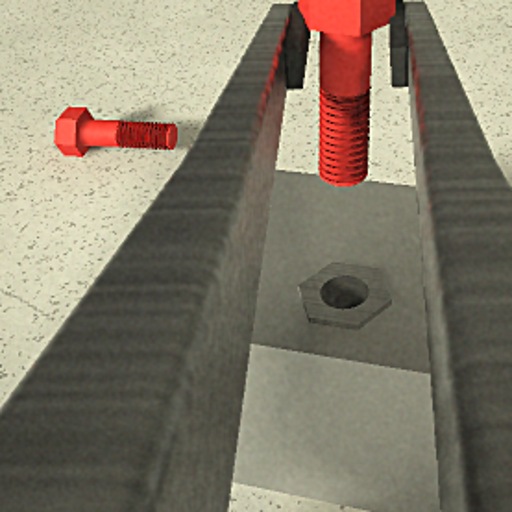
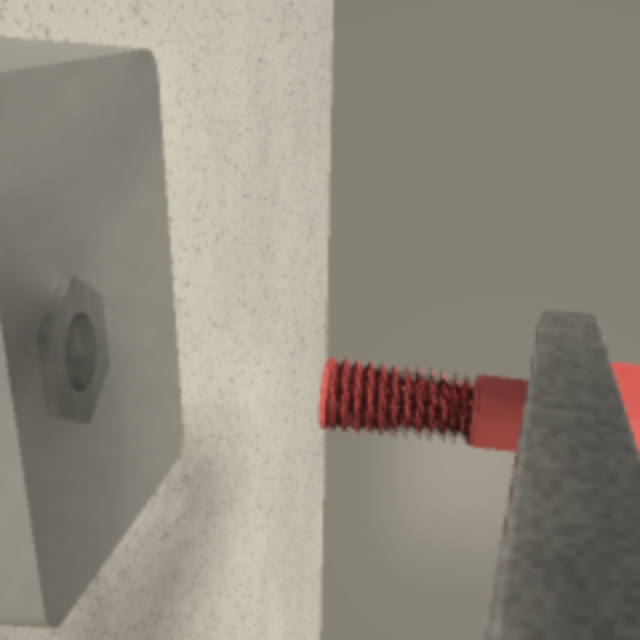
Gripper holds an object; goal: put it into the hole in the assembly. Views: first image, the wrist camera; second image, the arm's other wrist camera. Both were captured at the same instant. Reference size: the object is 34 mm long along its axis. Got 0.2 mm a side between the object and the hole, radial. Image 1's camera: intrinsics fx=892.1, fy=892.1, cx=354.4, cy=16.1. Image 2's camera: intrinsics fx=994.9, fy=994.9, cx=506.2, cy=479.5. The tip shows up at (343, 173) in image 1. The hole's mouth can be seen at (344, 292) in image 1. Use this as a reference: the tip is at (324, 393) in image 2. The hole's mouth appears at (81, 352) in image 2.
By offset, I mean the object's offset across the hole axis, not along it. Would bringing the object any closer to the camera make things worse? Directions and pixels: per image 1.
Yes
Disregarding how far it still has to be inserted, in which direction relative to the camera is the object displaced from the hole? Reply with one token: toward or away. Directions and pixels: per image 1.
toward
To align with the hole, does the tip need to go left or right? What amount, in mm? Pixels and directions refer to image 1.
0.7 mm left
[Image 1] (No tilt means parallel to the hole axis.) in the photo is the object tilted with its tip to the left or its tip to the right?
left
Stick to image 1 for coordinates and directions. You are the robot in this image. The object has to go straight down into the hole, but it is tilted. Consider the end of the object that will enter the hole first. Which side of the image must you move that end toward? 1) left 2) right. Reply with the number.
2
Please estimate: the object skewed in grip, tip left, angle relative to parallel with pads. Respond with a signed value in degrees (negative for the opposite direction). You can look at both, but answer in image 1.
3
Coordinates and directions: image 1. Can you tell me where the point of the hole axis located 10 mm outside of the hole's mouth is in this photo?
(342, 244)
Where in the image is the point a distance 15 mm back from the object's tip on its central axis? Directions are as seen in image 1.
(344, 89)
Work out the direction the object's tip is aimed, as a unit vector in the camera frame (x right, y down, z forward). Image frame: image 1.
[-0.02, 0.92, 0.40]
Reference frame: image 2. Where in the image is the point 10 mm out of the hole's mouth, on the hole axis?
(176, 359)
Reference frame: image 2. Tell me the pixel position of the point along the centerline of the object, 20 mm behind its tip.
(513, 415)
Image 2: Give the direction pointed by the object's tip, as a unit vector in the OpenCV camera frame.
[-0.99, -0.11, -0.06]
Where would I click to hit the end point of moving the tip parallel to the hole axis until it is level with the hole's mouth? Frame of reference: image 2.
(72, 374)
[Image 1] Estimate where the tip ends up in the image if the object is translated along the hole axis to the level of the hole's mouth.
(349, 303)
